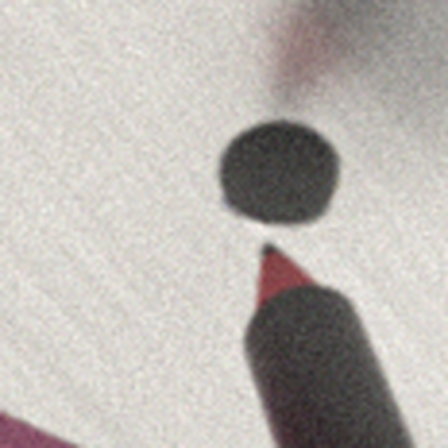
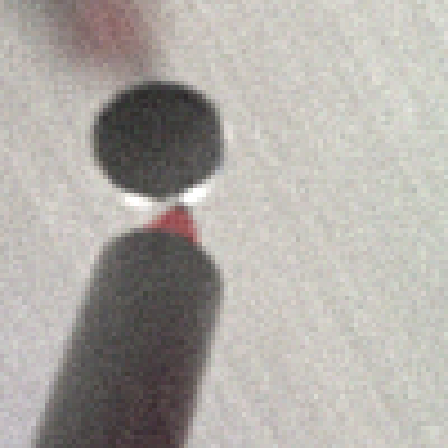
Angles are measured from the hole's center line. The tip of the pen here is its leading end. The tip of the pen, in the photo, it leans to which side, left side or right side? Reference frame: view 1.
left

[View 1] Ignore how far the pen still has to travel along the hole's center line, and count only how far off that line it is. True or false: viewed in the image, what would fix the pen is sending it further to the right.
True

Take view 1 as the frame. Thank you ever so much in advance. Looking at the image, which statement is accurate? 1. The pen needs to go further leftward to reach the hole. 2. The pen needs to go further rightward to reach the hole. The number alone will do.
2
